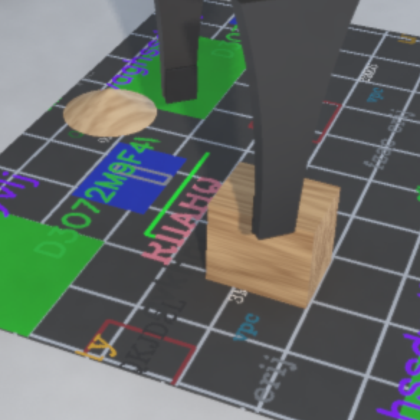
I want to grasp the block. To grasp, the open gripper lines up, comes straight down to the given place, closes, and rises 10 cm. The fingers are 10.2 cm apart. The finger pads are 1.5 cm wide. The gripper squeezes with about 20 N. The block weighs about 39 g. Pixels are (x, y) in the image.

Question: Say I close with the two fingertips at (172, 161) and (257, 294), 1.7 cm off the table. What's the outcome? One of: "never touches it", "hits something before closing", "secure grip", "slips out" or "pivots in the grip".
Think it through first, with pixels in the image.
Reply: Way in: clear.
The fingers overlap it by 2.3 cm from their tips.
They meet a corner or a slope.
That's too steep for friction to hold.
Answer: slips out
